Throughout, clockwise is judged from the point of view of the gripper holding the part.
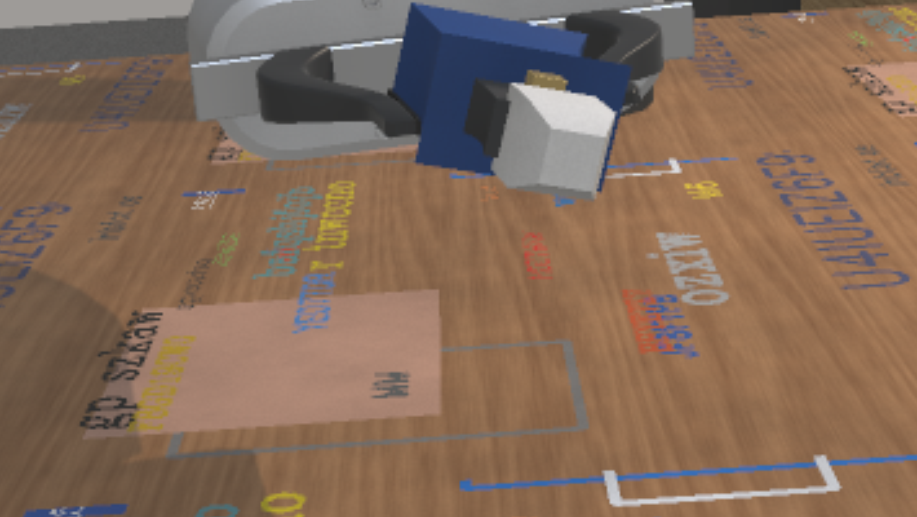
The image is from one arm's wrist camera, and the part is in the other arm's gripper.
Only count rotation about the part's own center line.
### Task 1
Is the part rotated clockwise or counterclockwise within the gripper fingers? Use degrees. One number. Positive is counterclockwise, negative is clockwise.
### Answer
17
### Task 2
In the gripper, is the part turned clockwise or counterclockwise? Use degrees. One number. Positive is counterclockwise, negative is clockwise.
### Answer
17
